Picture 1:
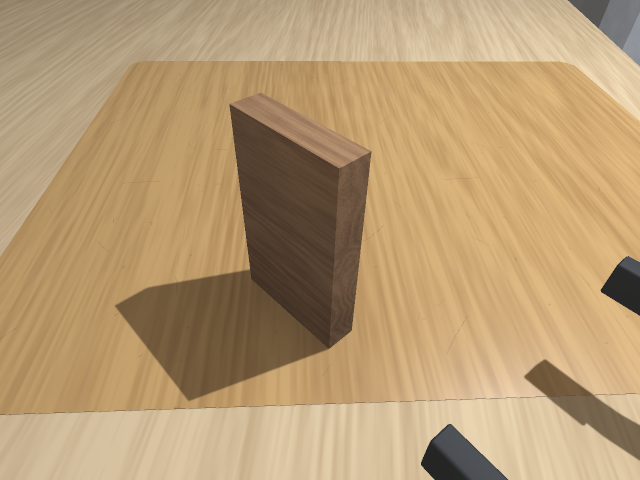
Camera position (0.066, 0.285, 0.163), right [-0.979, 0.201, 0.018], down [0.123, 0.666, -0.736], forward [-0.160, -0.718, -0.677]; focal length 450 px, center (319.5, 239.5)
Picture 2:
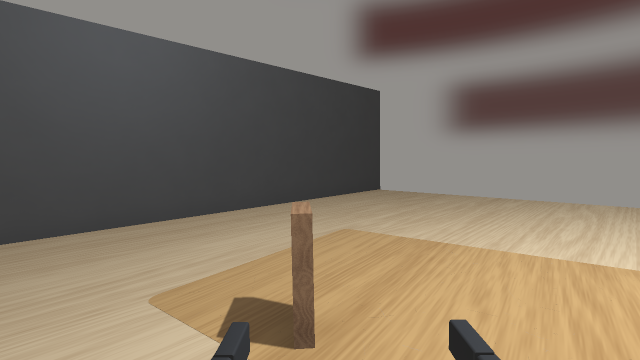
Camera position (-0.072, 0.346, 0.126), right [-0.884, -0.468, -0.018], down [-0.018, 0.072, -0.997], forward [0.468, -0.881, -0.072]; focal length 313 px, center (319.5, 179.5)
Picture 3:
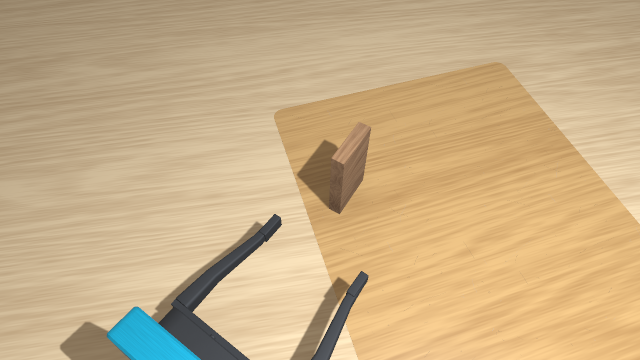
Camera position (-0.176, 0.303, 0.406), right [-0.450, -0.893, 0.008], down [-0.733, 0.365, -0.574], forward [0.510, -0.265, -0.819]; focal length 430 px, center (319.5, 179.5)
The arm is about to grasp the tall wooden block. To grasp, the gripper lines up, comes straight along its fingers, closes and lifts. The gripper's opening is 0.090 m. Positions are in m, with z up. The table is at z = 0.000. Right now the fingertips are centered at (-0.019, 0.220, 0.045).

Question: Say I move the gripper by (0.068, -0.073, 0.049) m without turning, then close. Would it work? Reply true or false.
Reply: true

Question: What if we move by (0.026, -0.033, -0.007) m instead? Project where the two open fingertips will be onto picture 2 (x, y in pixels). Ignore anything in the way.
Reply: (253, 307) and (406, 305)

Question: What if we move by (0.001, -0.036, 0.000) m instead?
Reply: (292, 303) and (454, 301)
